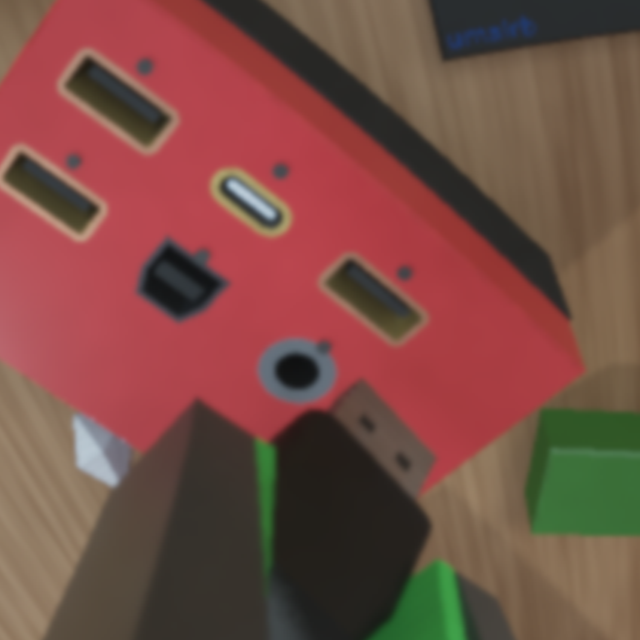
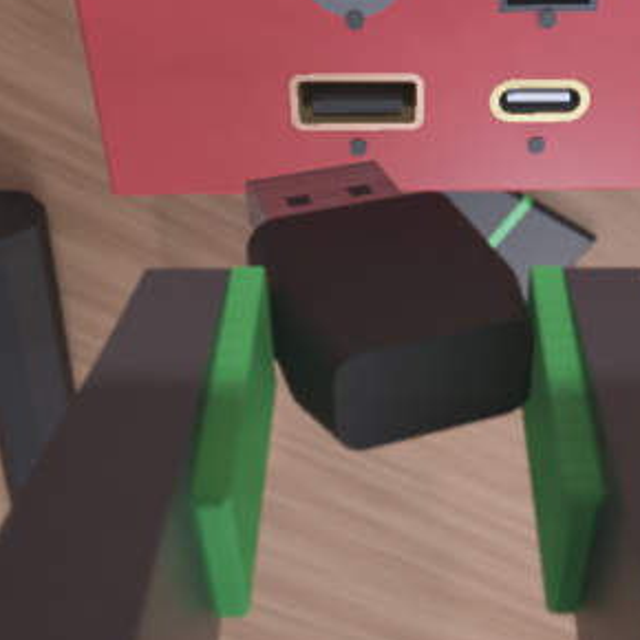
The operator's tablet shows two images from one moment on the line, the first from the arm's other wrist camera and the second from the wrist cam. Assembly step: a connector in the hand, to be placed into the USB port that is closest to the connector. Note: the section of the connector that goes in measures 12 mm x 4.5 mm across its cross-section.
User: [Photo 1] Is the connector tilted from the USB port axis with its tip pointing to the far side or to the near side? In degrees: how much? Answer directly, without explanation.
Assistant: 9 deg to the far side

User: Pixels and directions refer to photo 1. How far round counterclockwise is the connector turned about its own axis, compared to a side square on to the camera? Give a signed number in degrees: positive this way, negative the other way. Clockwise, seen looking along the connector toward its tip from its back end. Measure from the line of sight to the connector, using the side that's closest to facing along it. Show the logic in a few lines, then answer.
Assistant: Across its tip, its midline runs from (348, 386) to (424, 467)
Square to the camera, that would run from (339, 397) to (434, 457)
So it's rolled about 18° clockwise
Answer: -18

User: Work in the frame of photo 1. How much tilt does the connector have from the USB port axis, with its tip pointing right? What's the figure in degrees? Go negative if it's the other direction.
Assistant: 17

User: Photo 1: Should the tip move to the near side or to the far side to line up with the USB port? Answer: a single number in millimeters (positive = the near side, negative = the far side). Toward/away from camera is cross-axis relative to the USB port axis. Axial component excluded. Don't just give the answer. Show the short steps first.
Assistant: Photo 1: tip at (386, 427), USB port at (374, 300)
Photo 2: tip at (312, 191), USB port at (357, 102)
Let g be the gap along the axis, d the offset away from photo 1's camera, and s the offset to the right in photo 1
s ≈ 1.4 mm
In photo 1 it looks 13.5 mm out along the axis: 0.49 g + 0.87 d - 0.01 s = 13.5
In photo 2 it looks 8.0 mm out along the axis: 0.46 g - 0.61 d + 0.64 s = 8.0
Solving: g = 20.6 mm, d = 3.9 mm
Answer: 3.9
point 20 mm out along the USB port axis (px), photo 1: (373, 395)
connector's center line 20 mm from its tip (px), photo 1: (320, 534)
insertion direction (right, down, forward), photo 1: [0.04, -0.67, 0.74]
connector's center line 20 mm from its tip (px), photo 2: (385, 304)
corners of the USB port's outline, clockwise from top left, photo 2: (296, 80), (416, 79), (416, 123), (299, 124)
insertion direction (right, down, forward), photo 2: [-0.04, -0.59, 0.81]
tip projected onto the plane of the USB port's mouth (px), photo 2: (321, 87)
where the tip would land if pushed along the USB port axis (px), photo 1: (385, 326)

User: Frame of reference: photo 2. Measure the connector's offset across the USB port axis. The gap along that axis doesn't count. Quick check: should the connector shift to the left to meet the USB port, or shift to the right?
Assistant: It should shift to the right.

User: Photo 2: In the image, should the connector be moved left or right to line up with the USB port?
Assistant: Right
